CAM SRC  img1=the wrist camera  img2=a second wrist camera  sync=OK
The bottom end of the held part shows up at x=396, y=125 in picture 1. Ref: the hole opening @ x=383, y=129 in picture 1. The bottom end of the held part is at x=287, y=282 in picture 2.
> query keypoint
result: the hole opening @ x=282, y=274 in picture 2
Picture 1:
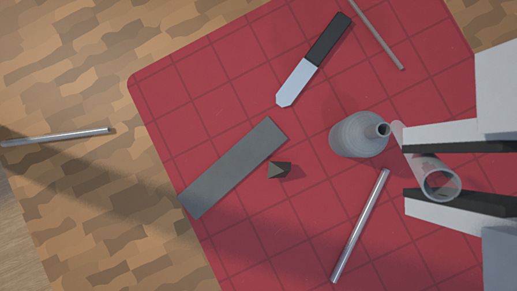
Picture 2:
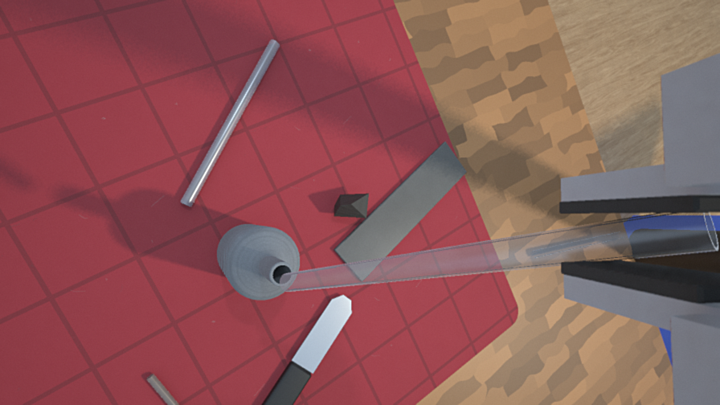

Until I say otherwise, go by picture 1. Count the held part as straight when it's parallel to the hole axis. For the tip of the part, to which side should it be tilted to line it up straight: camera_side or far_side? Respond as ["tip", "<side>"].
["tip", "camera_side"]

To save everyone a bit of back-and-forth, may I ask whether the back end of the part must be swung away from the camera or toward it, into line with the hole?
Away
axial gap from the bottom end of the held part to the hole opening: 18.5 mm
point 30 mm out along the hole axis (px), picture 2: x=298, y=284

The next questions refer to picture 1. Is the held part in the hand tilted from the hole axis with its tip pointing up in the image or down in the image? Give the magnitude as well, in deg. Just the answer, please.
up, 6°

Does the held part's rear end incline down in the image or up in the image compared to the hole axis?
down
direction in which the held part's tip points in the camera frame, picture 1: [0.37, -0.15, 0.92]

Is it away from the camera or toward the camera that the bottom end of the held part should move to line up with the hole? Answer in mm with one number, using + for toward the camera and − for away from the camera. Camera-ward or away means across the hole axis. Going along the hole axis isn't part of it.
1.8
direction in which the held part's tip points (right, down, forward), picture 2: [-0.65, 0.22, 0.72]
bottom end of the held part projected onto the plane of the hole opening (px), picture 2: x=278, y=276
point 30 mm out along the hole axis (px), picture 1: x=401, y=125
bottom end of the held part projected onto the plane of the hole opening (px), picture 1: x=386, y=128
